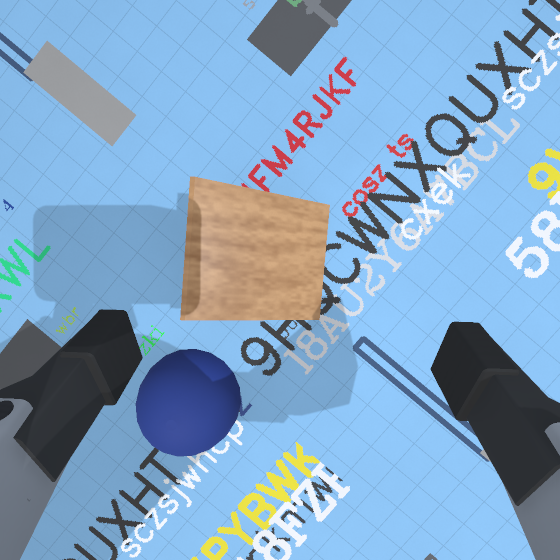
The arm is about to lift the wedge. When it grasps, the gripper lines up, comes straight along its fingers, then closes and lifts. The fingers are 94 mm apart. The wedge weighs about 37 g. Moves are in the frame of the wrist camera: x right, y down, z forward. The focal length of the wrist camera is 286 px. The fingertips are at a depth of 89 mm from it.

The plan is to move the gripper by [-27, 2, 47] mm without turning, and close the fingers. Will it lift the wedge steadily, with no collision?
No

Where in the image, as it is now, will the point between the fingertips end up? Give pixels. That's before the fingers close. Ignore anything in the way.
[227, 323]

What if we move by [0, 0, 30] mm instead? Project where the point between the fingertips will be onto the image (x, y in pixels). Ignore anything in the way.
[284, 325]
